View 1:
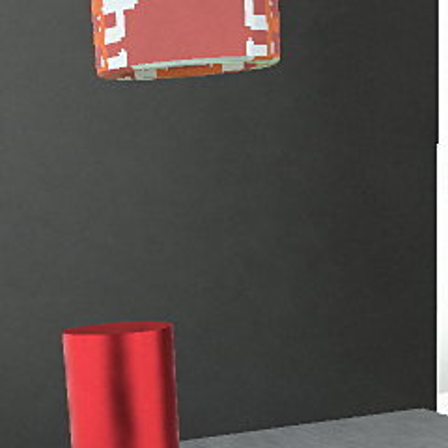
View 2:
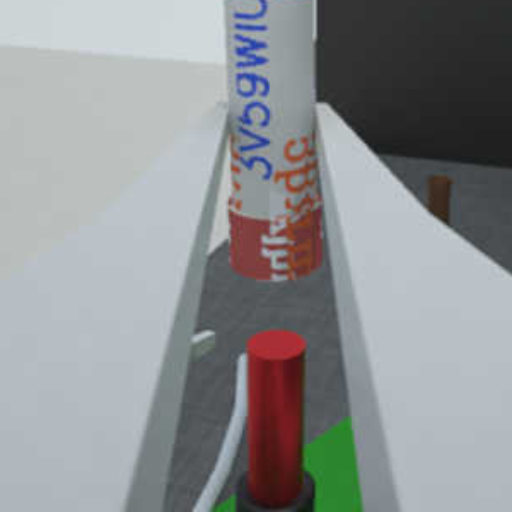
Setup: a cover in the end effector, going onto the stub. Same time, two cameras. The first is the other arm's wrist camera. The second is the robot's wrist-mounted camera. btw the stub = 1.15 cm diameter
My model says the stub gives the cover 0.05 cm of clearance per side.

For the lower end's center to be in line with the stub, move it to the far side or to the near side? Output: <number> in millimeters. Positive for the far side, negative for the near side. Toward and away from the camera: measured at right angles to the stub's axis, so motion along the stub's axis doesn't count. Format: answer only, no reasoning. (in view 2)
+12.9
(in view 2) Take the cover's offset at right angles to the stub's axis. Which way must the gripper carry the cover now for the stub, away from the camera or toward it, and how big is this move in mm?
Away from the camera, 12.9 mm.
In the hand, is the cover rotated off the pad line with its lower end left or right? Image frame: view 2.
right
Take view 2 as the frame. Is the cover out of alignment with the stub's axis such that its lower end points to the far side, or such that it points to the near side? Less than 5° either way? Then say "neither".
neither
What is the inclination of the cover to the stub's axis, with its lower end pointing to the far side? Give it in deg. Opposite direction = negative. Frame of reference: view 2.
+1
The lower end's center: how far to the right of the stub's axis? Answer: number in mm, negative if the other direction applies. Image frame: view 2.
-0.1
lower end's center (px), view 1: (188, 70)
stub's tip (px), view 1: (117, 328)
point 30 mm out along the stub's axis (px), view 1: (95, 14)
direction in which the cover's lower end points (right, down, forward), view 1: [0.07, 0.95, 0.30]
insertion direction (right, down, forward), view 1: [0.06, 0.96, 0.26]
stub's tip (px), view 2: (276, 344)
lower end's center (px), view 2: (276, 261)
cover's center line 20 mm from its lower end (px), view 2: (273, 153)
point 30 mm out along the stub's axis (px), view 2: (277, 199)
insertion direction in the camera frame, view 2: [-0.02, 0.97, 0.22]
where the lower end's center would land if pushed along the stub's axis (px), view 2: (275, 380)
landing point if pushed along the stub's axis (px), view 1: (201, 333)
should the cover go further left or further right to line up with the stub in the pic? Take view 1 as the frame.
further left
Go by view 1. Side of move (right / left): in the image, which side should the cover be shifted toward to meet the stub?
Left
